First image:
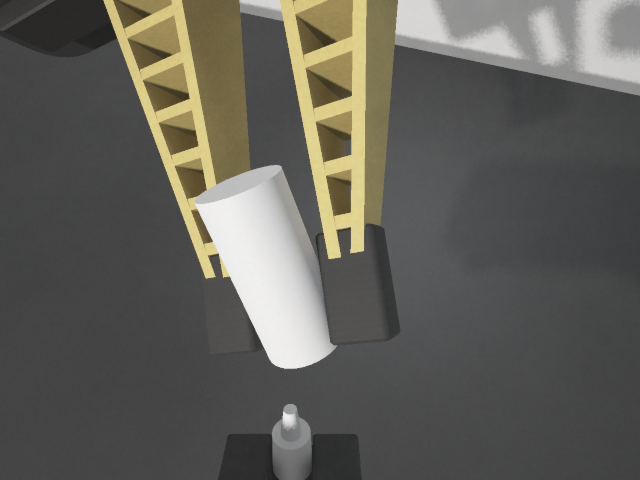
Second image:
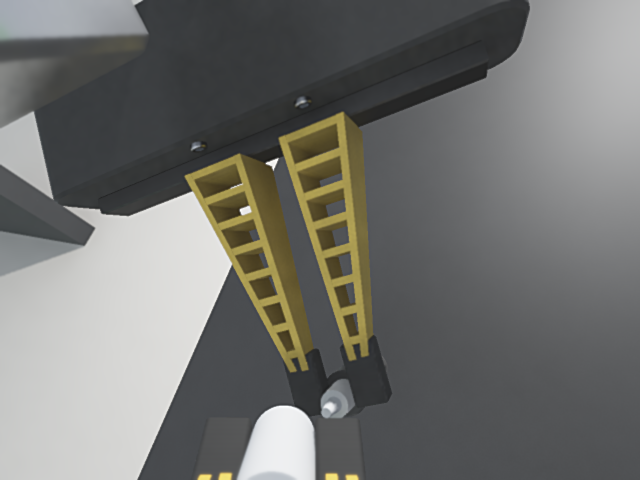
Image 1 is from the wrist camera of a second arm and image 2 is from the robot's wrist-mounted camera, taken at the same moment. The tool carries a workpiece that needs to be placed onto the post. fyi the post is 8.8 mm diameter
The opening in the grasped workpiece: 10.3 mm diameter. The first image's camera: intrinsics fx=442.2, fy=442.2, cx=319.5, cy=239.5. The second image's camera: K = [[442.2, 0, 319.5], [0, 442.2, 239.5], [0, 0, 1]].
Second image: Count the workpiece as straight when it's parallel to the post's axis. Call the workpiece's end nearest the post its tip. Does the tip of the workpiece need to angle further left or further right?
Further right

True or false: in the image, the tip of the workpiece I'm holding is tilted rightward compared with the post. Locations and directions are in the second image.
False

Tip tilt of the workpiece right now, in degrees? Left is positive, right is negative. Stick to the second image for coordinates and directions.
+20°

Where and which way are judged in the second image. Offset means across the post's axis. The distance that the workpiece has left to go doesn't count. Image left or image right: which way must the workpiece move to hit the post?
Image right

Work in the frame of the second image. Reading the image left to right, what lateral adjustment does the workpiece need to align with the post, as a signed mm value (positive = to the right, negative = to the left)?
+3.8 mm
